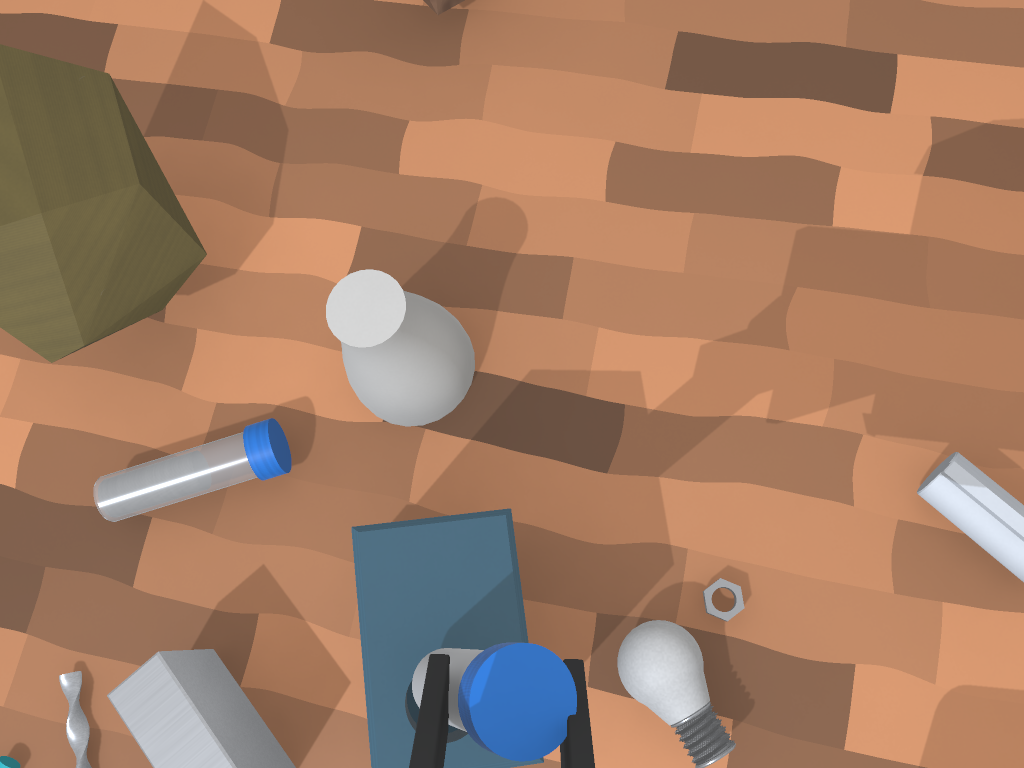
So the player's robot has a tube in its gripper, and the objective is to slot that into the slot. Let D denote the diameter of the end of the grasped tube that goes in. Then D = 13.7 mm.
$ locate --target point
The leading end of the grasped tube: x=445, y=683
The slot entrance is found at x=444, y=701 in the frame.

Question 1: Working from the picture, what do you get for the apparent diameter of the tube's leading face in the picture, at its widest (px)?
65 px
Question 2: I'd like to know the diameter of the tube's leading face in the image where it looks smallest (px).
60 px
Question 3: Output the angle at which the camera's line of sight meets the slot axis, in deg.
2.8 degrees
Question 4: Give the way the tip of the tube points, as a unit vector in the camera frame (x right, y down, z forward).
[-0.28, 0.25, 0.93]
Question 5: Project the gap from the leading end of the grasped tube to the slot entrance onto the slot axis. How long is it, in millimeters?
Hard to tell from nearly end-on: roughly 0 to 11 mm. A side view would help.
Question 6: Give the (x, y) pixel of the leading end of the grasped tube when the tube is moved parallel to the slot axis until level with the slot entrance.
x=444, y=683
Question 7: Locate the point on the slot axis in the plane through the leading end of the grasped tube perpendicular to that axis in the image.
x=444, y=703
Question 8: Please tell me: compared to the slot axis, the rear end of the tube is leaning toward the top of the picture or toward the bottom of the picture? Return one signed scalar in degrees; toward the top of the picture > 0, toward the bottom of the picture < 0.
-1.2
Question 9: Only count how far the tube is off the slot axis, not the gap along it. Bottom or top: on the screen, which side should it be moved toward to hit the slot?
bottom
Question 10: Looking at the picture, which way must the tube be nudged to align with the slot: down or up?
Down
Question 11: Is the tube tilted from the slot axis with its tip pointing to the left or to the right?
left
